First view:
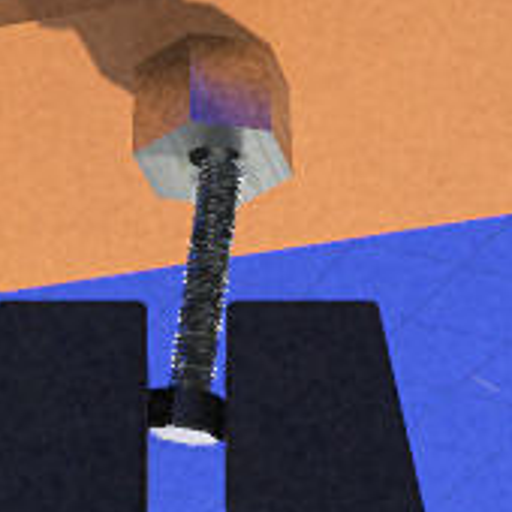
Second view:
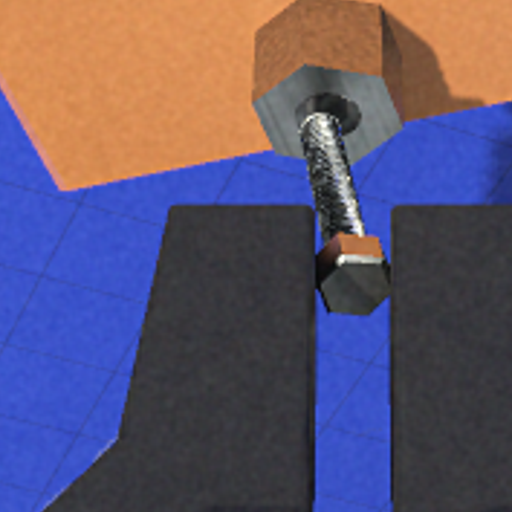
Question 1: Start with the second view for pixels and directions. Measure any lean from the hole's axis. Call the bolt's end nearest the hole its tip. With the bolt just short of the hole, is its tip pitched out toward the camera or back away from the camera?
Back away from the camera

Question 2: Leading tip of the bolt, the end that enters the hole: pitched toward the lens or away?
Away

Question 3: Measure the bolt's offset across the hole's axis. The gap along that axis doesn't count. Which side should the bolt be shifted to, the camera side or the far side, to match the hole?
The camera side, 0.8 mm.

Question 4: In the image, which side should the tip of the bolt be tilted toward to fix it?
Right

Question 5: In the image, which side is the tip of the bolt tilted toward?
Left

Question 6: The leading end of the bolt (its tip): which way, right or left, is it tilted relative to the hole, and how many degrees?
Left, 8°
